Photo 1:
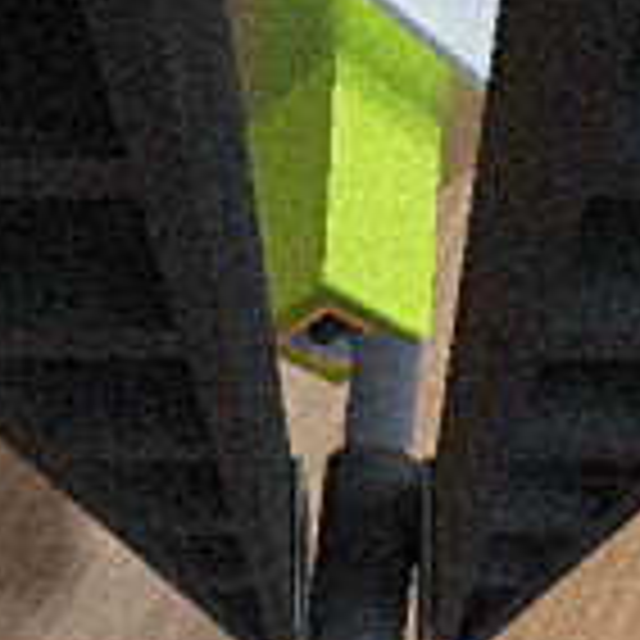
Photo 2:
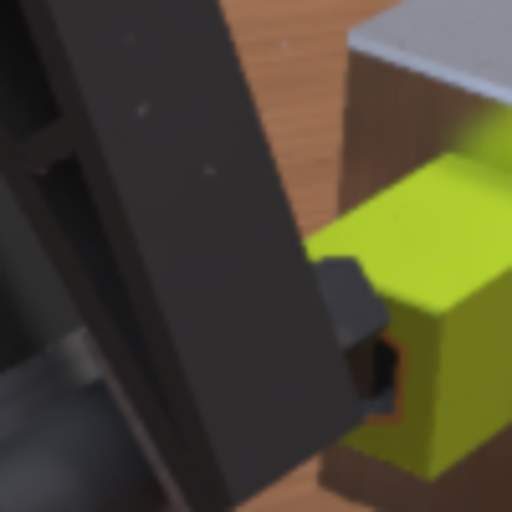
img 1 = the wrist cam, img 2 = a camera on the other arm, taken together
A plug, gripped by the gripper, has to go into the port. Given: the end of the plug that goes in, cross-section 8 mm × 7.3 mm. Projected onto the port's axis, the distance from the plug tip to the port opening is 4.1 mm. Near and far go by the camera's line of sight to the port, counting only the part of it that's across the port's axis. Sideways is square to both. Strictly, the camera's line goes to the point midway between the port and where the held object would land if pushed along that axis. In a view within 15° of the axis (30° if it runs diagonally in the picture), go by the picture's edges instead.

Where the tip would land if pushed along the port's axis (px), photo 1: [390, 315]
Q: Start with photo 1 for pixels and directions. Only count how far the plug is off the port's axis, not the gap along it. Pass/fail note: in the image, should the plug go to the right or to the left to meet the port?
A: To the left
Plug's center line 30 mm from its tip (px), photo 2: [99, 465]
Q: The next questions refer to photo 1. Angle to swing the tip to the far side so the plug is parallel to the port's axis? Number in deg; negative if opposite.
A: 1.1
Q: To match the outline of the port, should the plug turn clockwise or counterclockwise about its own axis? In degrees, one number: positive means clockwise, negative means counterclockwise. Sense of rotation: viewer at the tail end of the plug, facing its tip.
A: 41.2
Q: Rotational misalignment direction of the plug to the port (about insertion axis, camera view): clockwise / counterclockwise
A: counterclockwise
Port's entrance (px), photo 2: [356, 367]
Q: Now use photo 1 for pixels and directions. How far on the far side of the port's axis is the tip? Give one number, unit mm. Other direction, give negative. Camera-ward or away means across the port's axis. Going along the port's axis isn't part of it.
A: -6
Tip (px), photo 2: [347, 300]
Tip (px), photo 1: [388, 353]
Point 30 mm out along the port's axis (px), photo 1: [318, 605]
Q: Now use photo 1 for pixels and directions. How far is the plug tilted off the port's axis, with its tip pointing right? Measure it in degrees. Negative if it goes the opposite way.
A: 3.6
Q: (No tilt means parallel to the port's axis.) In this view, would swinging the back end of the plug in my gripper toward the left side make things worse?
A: Yes
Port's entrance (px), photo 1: [332, 340]
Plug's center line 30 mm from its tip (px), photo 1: [356, 630]
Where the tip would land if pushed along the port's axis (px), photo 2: [376, 281]
